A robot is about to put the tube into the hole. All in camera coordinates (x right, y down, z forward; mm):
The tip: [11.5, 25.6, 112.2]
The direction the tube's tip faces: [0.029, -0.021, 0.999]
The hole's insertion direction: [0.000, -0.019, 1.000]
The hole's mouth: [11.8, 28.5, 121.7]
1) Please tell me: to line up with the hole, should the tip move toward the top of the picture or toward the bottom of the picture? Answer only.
down
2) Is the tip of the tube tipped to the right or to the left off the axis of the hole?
right
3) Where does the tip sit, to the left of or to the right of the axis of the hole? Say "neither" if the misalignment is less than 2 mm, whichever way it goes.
neither
